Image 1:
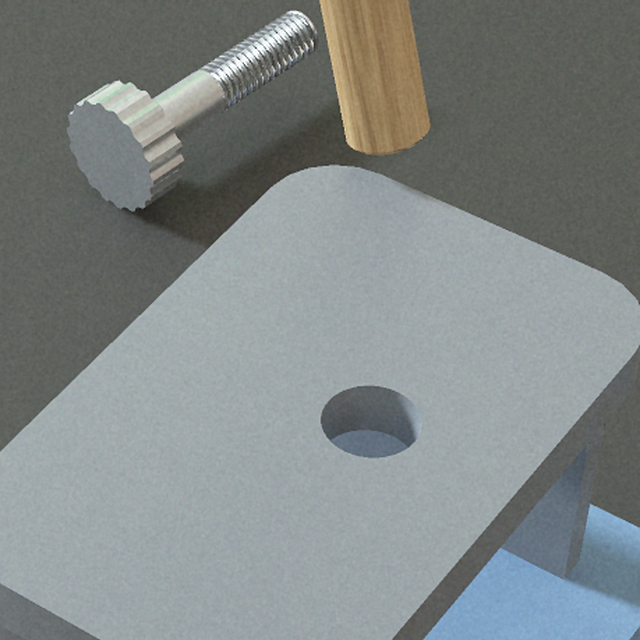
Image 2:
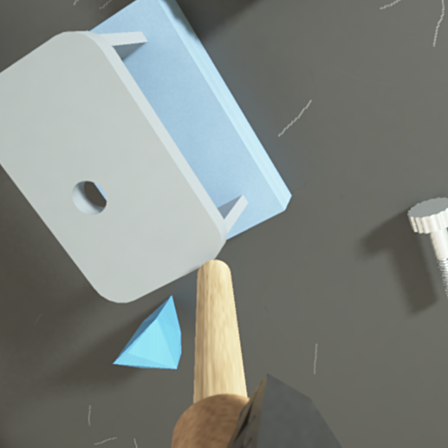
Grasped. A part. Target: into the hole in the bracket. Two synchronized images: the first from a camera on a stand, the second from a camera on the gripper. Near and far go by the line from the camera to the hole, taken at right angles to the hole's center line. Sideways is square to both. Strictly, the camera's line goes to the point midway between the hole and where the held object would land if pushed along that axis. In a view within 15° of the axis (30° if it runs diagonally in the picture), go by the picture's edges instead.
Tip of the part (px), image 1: (389, 138)
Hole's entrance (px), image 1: (371, 421)
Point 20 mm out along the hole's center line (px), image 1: (387, 243)
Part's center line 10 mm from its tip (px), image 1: (371, 39)
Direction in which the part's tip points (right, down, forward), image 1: [0.25, 0.81, 0.54]
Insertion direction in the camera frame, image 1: [0.05, 0.67, 0.74]
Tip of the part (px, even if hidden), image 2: (214, 274)
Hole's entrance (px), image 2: (89, 197)
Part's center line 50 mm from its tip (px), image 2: (220, 395)
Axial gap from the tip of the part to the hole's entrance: 0.0022 m
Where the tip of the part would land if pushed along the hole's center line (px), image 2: (216, 270)
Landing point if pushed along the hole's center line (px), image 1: (387, 156)

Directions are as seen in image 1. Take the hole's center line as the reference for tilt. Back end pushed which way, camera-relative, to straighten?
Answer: Toward the camera.

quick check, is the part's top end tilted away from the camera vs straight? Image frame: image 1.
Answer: yes

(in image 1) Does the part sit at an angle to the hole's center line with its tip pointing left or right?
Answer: Right

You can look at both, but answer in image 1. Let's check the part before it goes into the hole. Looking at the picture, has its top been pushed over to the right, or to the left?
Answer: Left

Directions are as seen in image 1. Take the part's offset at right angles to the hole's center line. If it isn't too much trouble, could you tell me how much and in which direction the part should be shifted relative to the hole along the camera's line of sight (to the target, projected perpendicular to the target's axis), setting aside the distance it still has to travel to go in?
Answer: 33.9 mm toward the camera

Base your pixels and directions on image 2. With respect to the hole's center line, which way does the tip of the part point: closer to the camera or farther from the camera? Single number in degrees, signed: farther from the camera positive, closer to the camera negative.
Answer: 16
